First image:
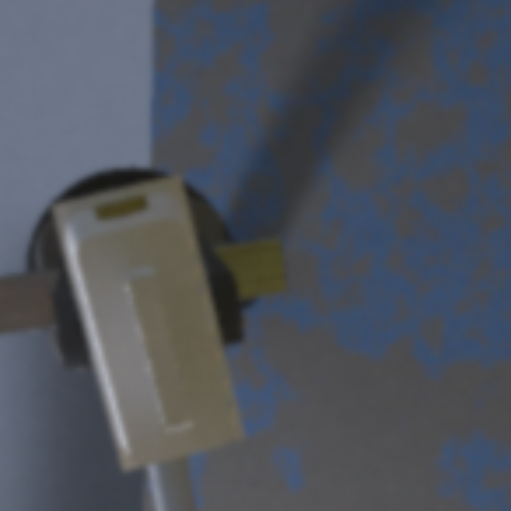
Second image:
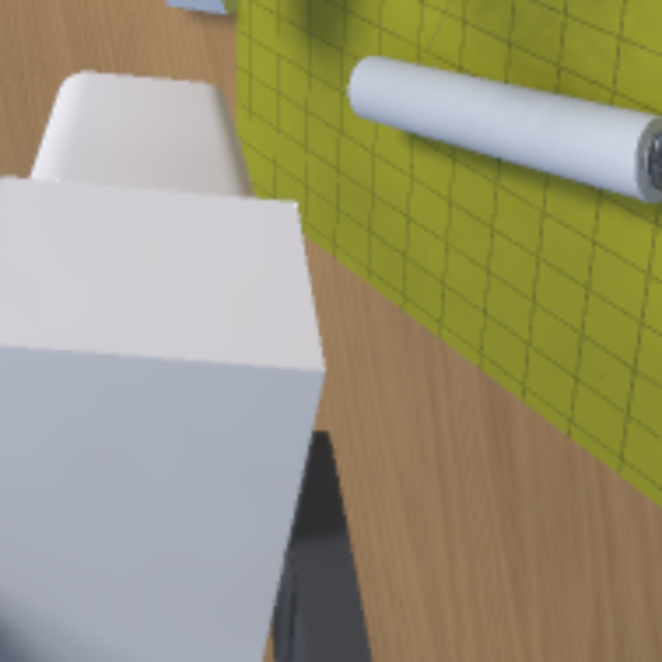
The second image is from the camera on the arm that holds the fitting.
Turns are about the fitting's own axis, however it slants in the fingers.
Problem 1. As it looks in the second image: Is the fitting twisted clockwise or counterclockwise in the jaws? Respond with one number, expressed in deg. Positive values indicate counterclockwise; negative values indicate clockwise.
-6
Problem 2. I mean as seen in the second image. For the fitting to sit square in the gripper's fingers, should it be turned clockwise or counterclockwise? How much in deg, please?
counterclockwise, 6°
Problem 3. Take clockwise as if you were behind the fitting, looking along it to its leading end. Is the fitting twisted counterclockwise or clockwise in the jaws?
clockwise
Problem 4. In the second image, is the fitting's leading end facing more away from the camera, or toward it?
away
